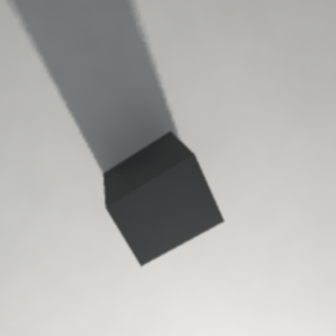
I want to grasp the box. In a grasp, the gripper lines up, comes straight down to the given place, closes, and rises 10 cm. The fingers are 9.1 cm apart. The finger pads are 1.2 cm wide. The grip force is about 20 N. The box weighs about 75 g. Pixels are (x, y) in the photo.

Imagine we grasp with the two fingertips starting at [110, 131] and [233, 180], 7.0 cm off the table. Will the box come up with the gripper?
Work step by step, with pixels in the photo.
Way in: clear.
The fingers overlap it by 2.4 cm from their tips.
They meet a corner or a slope.
That's too steep for friction to hold.
Answer: No.
